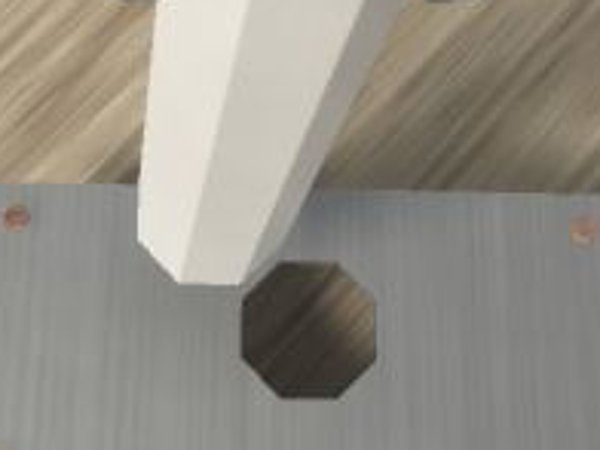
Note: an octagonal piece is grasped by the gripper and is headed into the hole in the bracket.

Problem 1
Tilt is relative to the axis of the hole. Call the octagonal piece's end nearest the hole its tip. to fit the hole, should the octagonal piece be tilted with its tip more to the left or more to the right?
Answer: right
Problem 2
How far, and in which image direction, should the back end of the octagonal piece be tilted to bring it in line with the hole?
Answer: 4° to the left
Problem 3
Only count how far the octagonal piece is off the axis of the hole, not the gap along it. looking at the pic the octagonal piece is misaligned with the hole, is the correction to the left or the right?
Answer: to the right
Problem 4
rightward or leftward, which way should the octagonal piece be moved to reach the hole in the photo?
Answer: rightward
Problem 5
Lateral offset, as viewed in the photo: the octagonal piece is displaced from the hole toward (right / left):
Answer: Left
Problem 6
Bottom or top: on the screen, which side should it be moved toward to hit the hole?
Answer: bottom
